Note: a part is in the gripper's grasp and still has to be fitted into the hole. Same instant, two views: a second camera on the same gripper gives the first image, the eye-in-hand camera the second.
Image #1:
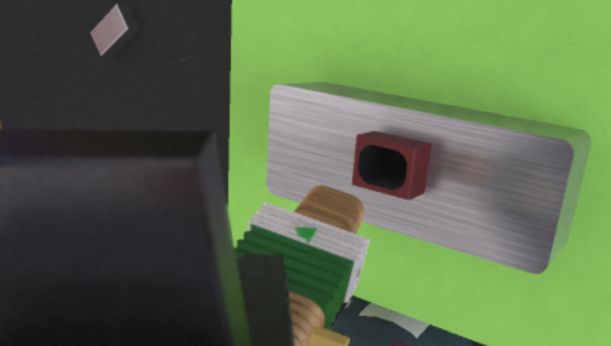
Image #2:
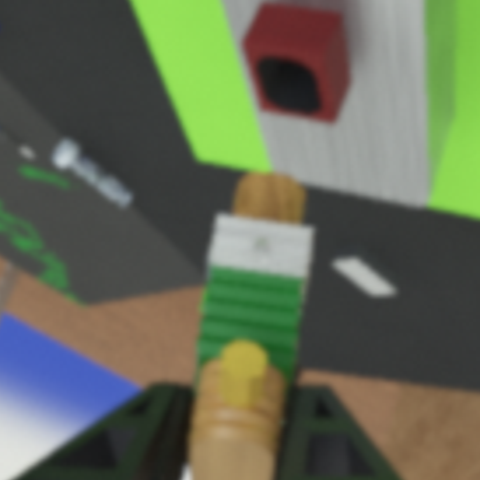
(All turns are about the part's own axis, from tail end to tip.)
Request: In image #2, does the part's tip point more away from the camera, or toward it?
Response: Away

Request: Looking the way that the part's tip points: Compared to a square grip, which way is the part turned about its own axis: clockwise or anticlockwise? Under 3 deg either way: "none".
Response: Clockwise

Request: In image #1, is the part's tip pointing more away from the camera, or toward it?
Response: Away

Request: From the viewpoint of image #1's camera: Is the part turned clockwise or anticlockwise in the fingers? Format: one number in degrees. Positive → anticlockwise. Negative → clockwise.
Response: -12

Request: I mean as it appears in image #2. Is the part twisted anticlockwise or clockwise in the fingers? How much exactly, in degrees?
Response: 12 deg clockwise
